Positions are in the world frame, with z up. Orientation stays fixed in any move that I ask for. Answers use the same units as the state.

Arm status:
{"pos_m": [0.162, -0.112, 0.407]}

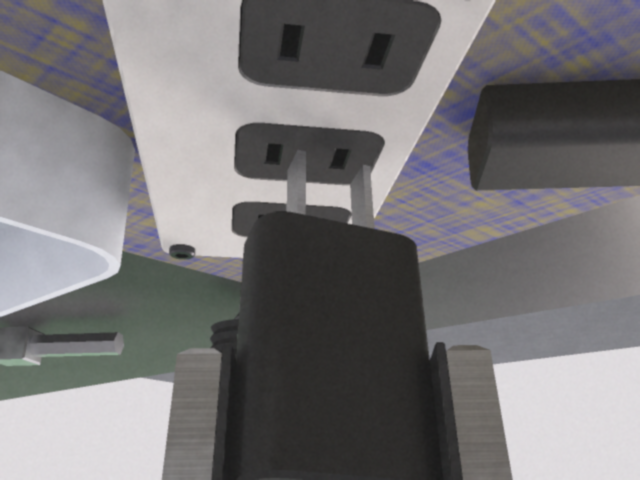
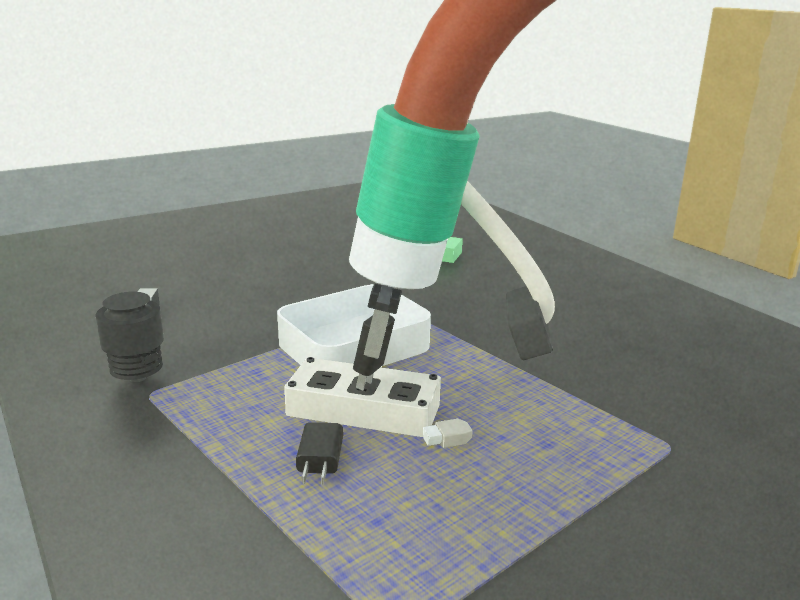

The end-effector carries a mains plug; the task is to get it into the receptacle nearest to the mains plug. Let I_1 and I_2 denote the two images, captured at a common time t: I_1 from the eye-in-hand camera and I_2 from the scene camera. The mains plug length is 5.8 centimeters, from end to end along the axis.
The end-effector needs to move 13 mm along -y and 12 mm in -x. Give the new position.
[0.150, -0.125, 0.407]
